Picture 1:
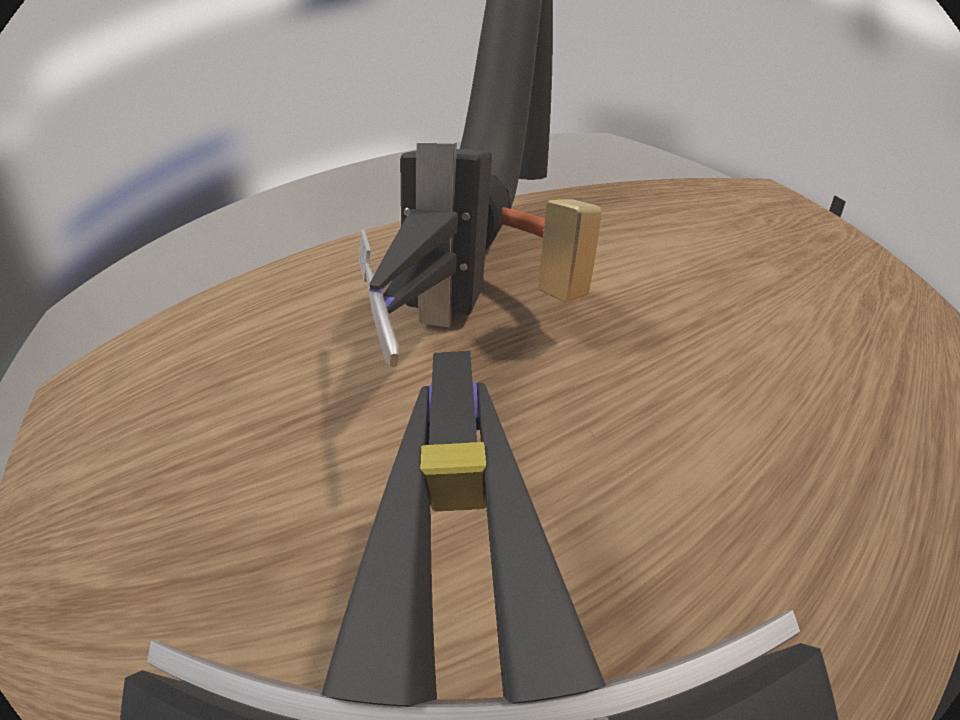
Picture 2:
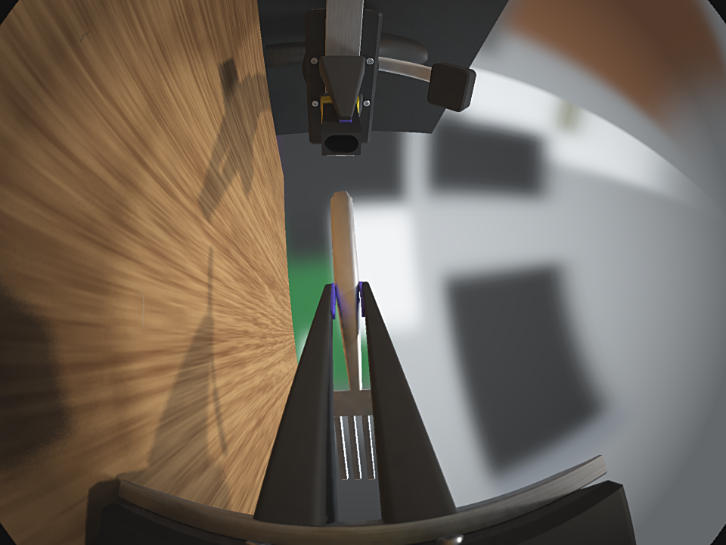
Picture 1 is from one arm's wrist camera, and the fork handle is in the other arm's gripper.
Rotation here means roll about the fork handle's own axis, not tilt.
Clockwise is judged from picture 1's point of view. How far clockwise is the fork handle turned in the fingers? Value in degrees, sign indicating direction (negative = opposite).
10
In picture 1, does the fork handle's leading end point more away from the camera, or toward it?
toward
